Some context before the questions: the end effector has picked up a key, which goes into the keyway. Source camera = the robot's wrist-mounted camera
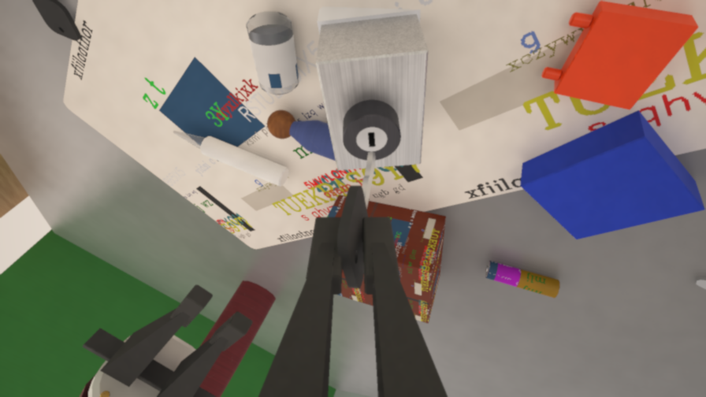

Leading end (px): x=372, y=154
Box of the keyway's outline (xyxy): [367, 132, 375, 147]
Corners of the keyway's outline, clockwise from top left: x=367, y=132, x=374, y=132, x=375, y=146, x=369, y=147
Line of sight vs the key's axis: 37°
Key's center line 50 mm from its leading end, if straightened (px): x=378, y=256
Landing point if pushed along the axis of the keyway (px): x=372, y=144
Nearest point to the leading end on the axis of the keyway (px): x=372, y=149
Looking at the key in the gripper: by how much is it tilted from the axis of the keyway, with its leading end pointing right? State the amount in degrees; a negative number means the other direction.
9
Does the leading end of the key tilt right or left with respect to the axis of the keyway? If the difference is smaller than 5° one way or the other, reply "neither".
Right
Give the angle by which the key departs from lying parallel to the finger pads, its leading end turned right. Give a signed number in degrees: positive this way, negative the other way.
9
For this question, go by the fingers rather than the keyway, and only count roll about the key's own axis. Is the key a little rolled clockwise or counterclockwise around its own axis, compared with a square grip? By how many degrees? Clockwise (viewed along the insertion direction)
Counterclockwise, 9°
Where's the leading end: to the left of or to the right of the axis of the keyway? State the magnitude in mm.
0 mm
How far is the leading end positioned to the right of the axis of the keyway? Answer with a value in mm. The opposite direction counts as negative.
0
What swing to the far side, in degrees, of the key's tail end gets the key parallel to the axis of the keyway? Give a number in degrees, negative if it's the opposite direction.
5
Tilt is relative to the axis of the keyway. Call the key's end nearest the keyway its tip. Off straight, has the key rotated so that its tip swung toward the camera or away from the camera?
Away from the camera
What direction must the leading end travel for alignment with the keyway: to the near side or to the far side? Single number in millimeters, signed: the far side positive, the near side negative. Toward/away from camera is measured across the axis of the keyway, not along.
-3
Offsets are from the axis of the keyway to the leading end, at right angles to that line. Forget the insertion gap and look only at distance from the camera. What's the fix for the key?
Move it toward the camera.
